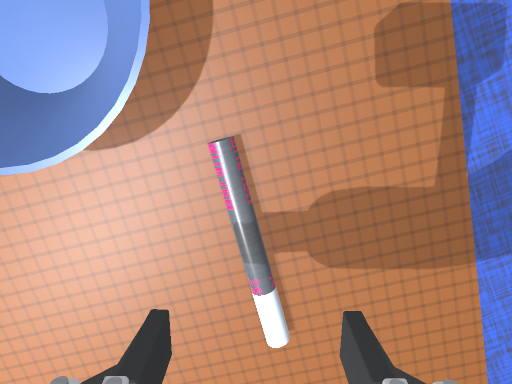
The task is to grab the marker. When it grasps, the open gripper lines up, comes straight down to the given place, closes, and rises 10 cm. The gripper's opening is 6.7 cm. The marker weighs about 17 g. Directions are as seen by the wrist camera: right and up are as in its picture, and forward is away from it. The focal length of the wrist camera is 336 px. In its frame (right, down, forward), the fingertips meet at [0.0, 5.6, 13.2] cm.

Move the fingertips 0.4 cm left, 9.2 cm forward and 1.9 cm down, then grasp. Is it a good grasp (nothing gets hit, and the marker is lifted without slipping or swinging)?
Yes

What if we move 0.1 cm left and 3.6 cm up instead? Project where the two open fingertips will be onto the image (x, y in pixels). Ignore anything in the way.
[168, 242] and [339, 243]

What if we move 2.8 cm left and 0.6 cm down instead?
[100, 348] and [270, 350]

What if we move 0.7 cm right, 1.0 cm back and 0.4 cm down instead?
[182, 354] and [366, 355]

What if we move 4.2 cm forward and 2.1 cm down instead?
[192, 339] and [321, 340]

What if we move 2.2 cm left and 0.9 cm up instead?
[116, 310] and [286, 312]

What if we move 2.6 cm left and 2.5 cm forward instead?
[129, 310] and [272, 311]
